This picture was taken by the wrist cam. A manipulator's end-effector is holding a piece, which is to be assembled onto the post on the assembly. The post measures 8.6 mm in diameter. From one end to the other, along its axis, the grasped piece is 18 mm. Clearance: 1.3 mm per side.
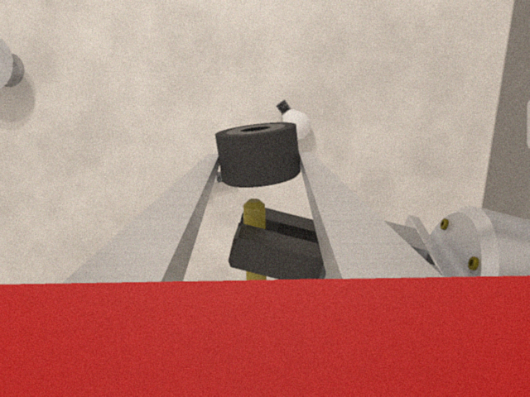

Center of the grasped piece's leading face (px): (261, 176)
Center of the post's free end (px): (254, 200)
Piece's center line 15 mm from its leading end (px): (256, 138)
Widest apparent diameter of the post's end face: 12 px
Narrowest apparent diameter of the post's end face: 4 px
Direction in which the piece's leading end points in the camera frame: [0.12, 0.95, 0.29]
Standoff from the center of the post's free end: 9.2 mm
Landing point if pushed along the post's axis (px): (262, 199)
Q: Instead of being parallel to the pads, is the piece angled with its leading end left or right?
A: Right
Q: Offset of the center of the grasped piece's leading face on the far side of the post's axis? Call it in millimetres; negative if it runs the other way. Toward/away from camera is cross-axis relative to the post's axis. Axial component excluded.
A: 0.8
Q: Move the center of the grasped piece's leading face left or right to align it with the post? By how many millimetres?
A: Left, 3.1 mm
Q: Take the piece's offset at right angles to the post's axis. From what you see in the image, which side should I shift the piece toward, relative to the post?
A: The left
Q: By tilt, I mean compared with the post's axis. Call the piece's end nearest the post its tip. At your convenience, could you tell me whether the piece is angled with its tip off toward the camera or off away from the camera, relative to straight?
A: Toward
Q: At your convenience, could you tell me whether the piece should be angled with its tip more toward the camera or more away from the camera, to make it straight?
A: Away
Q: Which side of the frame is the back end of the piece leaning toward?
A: Left
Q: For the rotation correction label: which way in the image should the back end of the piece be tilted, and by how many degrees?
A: Right, 5°
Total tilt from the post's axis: 7 deg
